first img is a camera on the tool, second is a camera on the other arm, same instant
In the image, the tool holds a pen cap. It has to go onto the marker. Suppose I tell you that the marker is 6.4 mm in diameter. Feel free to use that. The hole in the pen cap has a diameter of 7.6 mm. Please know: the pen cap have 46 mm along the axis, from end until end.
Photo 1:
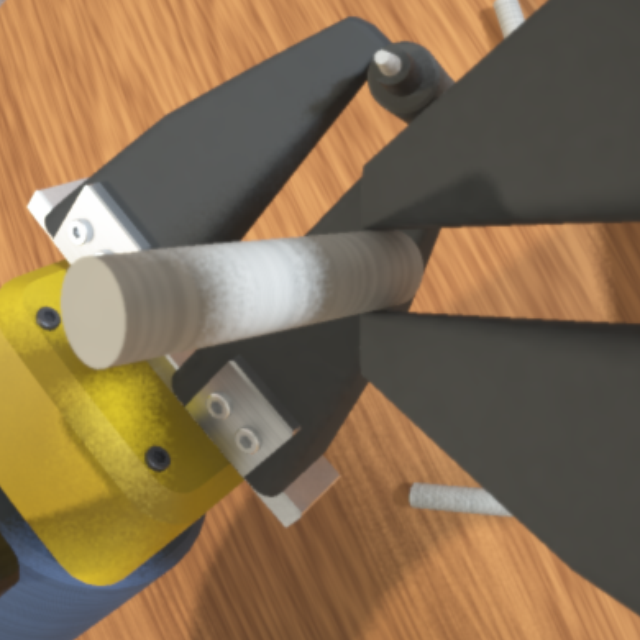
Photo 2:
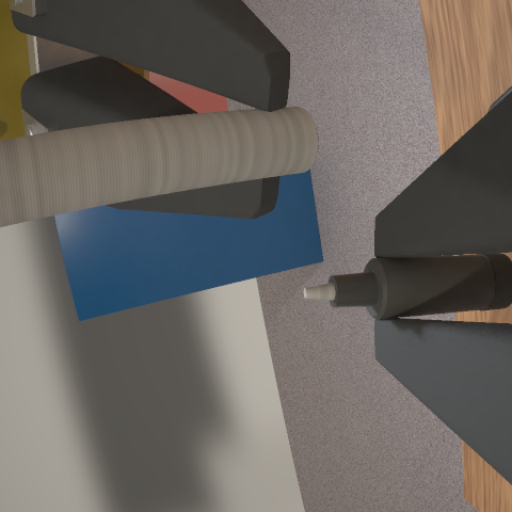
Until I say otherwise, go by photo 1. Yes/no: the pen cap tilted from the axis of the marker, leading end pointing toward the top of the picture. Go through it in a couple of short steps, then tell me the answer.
Leading end at (392, 267)
30 mm back along its center line: (224, 292)
If it were straight, that would be at (316, 275)
The difference has a component of 19.6 px toward the bottom of the picture
At about 10.43 px/mm, that's 19.6 / 10.43 = 1.9 mm
Its back end leans asin(1.9 / 30) = 4° that way, so its leading end points toward the top of the picture
Final answer: Yes

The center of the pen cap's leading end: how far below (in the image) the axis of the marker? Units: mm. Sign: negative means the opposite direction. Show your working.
Leading end at (392, 267), marker at (381, 57)
Gap along the axis ≈ 4.2 mm
Pushed straight on, it lands at (399, 266)
Its miss has a component of 211.0 px toward the bottom of the picture
Scale that way ≈ 7.37 px/mm
Offset = 211.0 / 7.37 = 28.6 mm
Final answer: 28.6

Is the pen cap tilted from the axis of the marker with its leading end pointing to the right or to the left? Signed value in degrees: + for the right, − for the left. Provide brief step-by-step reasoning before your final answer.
Leading end at (392, 267)
30 mm back along its center line: (224, 292)
If it were straight, that would be at (316, 275)
The difference has a component of 99.2 px to the left
At about 9.65 px/mm, that's 99.2 / 9.65 = 10.3 mm
Its back end leans asin(10.3 / 30) = 20° that way, so its leading end points to the right
Final answer: 20

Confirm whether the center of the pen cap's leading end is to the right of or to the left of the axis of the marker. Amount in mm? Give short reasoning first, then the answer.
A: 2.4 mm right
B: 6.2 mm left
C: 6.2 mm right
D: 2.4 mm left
Leading end at (392, 267), marker at (381, 57)
Gap along the axis ≈ 4.2 mm
Pushed straight on, it lands at (399, 266)
Its miss has a component of 17.1 px to the right
Scale that way ≈ 7.23 px/mm
Offset = 17.1 / 7.23 = 2.4 mm
Final answer: A
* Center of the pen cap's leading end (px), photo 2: (300, 139)
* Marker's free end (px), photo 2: (305, 293)
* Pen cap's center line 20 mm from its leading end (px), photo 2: (170, 154)
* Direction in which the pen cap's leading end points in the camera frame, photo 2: [0.78, -0.24, 0.58]
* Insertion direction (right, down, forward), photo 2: [0.94, -0.06, 0.32]
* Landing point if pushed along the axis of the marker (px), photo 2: (327, 140)

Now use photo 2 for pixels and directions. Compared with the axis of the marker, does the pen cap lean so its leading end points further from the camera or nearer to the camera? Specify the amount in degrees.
19° further
